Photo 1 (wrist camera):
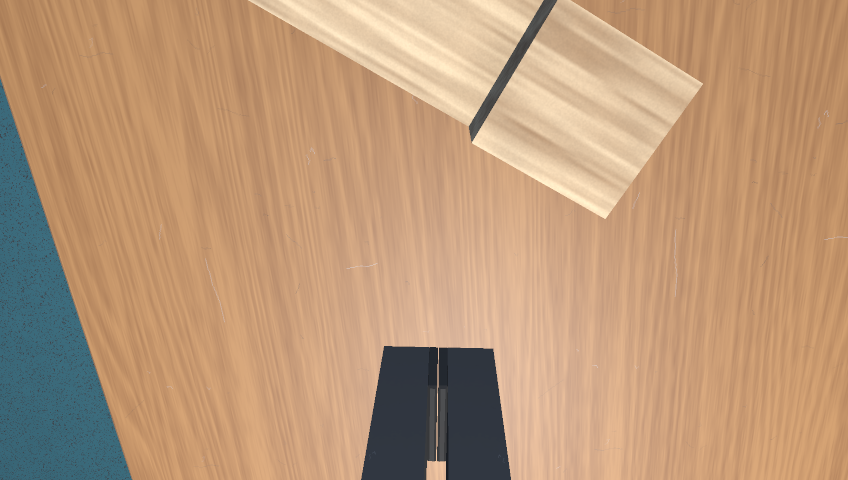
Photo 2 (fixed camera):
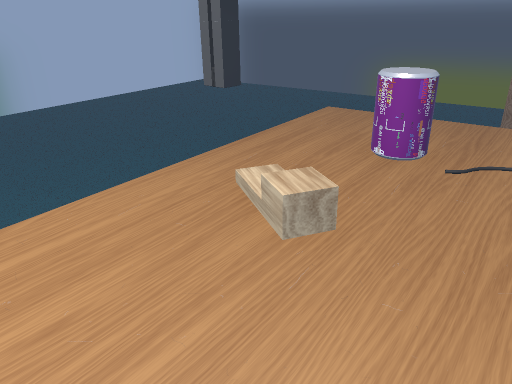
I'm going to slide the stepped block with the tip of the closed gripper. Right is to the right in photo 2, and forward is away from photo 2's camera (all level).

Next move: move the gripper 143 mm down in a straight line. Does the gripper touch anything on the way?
Yes
